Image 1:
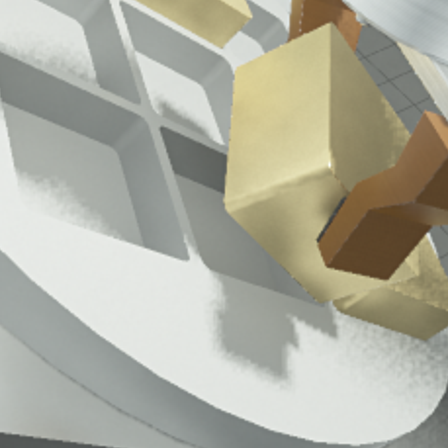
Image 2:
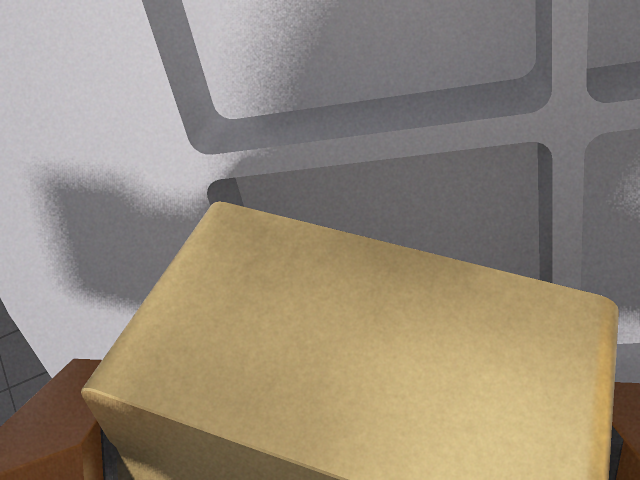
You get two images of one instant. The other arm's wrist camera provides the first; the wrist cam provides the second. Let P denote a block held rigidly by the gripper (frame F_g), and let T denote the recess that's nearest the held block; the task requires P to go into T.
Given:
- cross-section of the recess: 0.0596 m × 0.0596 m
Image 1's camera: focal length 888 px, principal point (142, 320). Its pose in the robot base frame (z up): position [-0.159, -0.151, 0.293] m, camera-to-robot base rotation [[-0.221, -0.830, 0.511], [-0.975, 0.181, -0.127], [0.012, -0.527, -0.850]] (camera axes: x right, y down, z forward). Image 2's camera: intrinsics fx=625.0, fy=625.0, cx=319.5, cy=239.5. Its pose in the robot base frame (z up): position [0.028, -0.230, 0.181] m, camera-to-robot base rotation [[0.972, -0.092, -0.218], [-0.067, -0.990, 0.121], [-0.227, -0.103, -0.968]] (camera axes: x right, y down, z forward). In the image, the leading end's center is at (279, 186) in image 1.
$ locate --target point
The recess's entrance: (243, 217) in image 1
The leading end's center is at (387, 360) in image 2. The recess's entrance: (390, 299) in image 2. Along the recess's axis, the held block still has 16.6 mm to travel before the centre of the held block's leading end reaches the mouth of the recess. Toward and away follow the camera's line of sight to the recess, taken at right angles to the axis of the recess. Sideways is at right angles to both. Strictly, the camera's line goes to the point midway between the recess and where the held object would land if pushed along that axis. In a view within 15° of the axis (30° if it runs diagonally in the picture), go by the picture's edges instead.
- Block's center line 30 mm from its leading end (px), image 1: (365, 154)
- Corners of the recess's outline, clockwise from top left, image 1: (157, 123), (275, 177), (327, 308), (203, 267)
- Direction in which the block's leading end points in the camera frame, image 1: [-0.79, 0.24, 0.57]
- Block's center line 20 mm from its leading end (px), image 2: (349, 467)
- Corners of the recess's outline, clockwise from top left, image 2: (202, 181), (552, 139), (552, 401), (278, 410)
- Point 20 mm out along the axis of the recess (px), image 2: (385, 374)
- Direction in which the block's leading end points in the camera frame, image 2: [0.35, -0.69, 0.63]
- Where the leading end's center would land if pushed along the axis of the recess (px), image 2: (390, 299)
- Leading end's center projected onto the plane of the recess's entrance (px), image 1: (243, 217)
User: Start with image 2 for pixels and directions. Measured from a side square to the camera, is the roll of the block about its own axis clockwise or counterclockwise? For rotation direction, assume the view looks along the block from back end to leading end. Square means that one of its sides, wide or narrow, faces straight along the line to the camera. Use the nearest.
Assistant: Counterclockwise
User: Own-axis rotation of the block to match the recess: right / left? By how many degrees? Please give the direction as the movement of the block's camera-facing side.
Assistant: Left, 13°
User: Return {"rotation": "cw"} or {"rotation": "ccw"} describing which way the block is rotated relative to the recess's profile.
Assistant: {"rotation": "cw"}
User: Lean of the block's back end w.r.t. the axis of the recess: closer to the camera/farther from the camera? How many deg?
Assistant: Farther, 13°
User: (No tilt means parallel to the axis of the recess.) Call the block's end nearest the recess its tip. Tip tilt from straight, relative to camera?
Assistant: 13° toward the camera.
